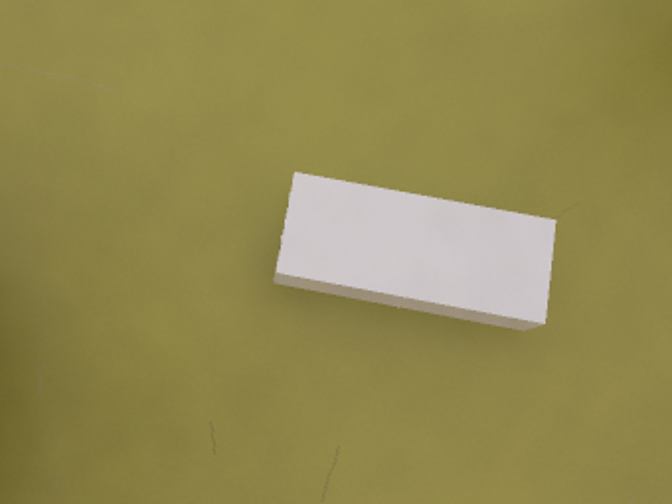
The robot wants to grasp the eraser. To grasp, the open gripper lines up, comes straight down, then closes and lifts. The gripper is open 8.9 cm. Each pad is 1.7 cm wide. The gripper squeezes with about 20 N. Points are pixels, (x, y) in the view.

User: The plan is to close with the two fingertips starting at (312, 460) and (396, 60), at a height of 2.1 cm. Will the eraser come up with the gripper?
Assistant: No
